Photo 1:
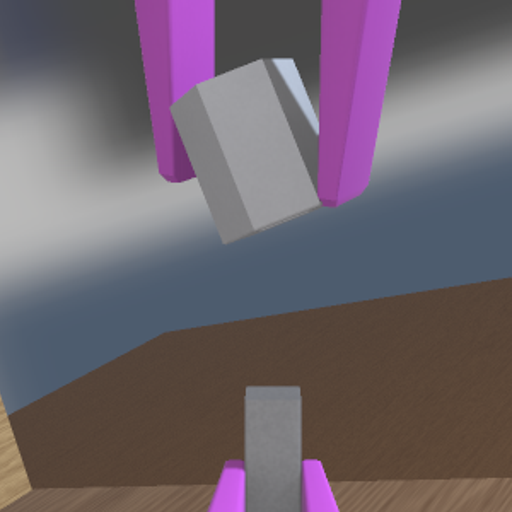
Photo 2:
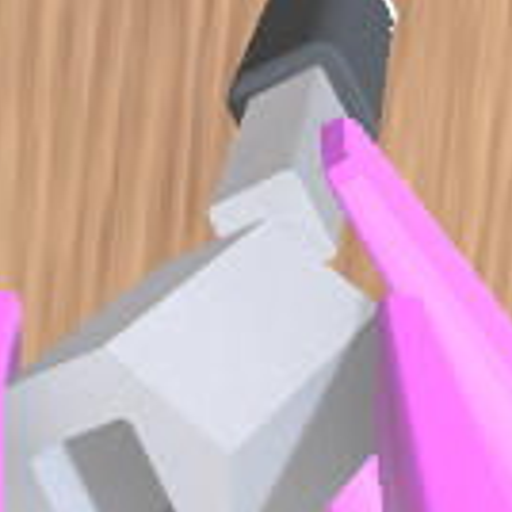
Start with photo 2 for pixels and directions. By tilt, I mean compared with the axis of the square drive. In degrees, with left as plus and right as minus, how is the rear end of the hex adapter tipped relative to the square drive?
+20°

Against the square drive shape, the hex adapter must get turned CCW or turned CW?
CW

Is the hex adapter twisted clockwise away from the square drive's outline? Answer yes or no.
No

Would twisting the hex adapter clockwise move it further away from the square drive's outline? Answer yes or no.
No

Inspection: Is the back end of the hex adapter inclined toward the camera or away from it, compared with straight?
The back end is inclined 11° away from the camera.

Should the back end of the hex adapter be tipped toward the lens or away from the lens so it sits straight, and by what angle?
Toward the lens, 11°

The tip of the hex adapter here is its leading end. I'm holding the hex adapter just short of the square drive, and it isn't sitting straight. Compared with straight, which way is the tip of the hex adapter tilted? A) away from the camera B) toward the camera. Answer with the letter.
B

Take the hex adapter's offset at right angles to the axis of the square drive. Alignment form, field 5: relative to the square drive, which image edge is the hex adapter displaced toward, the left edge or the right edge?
Right edge
